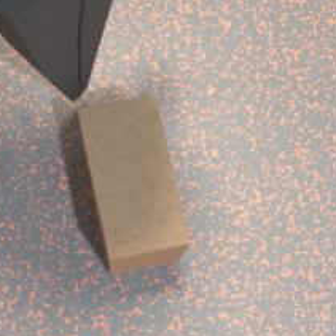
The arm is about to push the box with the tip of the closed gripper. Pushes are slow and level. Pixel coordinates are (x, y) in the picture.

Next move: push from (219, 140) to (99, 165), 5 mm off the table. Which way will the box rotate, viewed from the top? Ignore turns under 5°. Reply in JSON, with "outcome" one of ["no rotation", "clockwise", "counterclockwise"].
{"outcome": "counterclockwise"}
